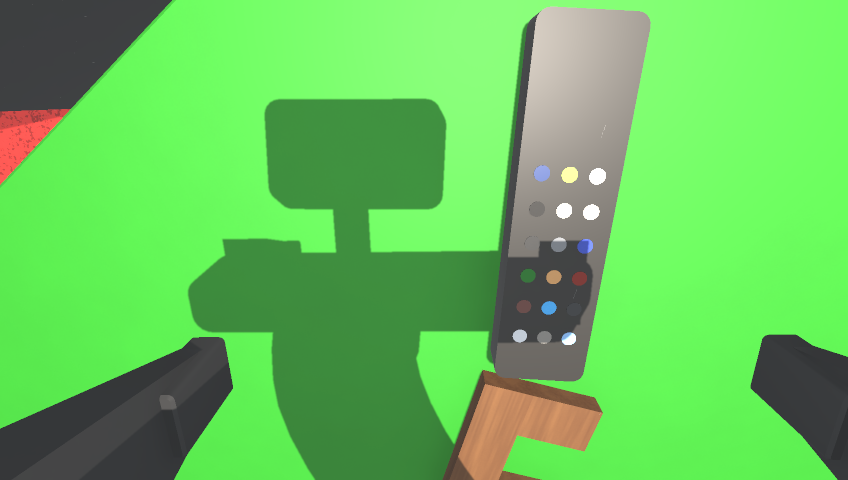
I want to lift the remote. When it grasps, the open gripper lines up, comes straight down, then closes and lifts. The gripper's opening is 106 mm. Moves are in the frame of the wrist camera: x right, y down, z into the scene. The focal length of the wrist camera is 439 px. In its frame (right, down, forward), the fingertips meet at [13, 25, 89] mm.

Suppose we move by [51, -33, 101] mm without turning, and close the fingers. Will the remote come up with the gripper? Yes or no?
No

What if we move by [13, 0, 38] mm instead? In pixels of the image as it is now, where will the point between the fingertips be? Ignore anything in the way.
[512, 325]

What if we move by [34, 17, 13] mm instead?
[627, 421]

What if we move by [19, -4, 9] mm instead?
[564, 333]

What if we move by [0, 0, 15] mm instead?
[478, 344]
